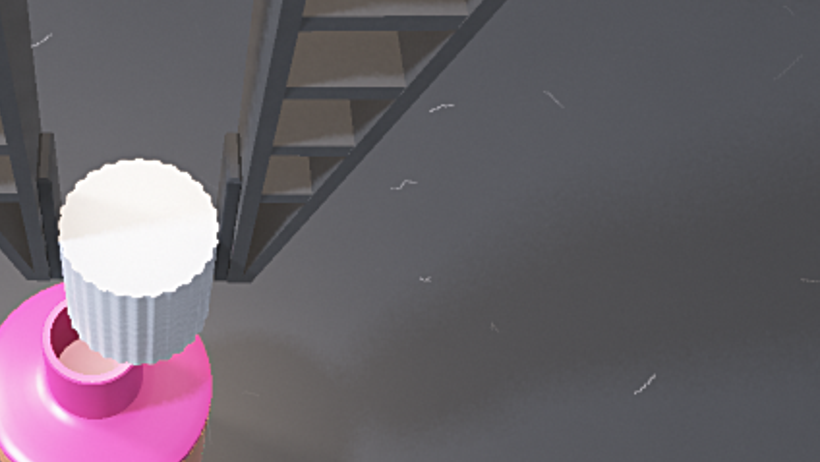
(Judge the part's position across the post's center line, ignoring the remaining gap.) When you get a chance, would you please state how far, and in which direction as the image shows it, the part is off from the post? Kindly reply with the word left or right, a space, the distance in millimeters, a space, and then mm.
right 8 mm
